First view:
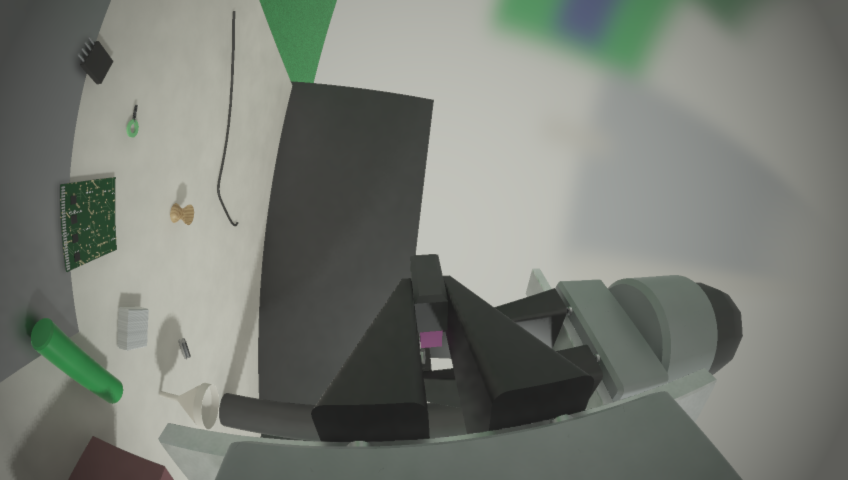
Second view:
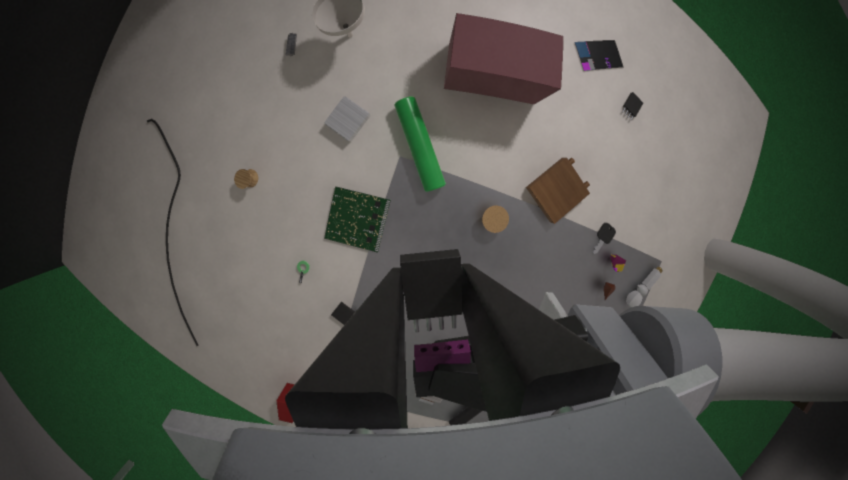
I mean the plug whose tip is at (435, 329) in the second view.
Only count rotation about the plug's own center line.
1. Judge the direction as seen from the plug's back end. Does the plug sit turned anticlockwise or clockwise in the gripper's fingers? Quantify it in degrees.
0°
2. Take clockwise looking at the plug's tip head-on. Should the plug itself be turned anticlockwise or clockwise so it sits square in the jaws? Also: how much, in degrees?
0°
